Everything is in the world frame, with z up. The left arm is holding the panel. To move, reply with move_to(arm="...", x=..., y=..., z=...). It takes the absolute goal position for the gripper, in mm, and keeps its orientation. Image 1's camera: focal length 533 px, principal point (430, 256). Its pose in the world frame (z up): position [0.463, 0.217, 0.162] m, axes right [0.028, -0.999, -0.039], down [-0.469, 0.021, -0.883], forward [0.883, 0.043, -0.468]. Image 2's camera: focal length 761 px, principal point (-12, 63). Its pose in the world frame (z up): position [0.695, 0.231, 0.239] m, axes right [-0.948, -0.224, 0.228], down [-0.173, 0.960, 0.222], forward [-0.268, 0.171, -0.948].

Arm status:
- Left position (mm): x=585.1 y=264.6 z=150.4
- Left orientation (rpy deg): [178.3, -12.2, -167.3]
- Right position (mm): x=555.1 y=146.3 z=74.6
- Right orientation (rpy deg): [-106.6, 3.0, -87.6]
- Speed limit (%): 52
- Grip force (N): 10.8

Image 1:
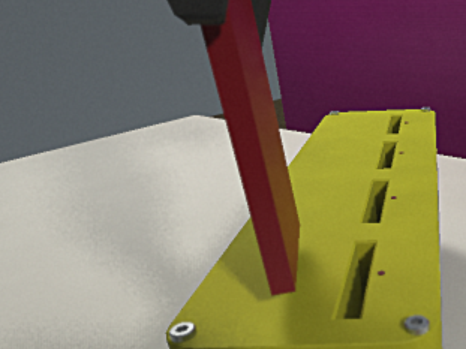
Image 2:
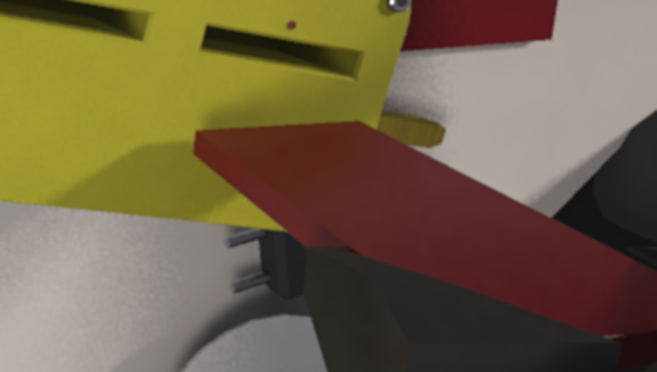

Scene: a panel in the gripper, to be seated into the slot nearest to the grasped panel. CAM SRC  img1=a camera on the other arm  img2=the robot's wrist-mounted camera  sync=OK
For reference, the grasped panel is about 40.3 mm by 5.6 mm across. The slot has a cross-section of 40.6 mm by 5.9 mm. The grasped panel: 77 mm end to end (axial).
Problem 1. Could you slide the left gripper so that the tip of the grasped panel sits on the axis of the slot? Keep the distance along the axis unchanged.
move_to(arm="left", x=585.3, y=246.6, z=150.4)
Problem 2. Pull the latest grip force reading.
10.8 N
